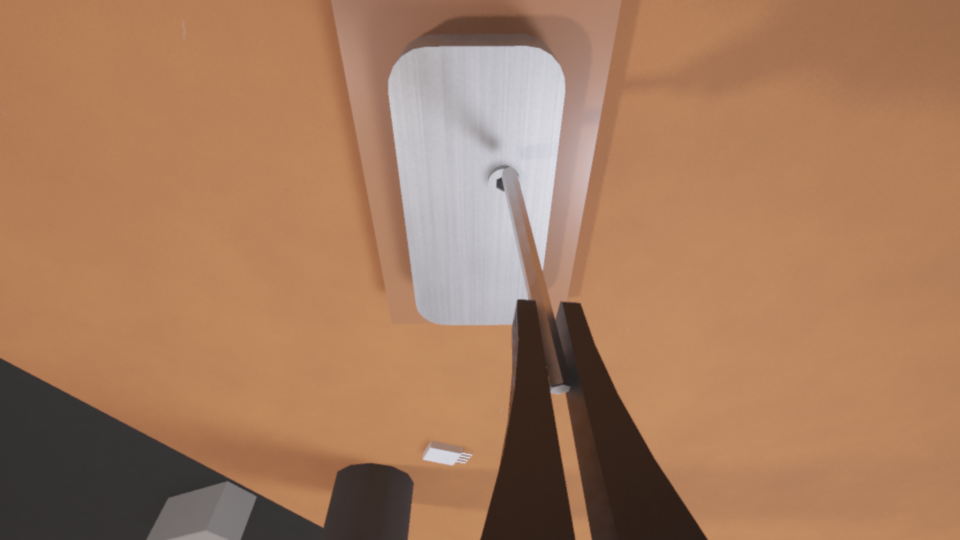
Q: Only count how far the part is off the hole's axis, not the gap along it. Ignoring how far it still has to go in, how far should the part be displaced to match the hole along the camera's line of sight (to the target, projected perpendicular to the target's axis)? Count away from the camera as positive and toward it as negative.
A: +5.7 mm
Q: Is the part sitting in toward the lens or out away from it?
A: in
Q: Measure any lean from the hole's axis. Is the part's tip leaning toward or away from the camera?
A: It's leaning toward the camera.
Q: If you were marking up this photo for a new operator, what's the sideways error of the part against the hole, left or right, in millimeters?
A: Right, 1.5 mm
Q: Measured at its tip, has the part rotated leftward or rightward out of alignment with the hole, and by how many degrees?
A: Leftward, 4°
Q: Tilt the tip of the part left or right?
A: Right
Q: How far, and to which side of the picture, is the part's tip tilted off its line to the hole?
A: 4° to the left
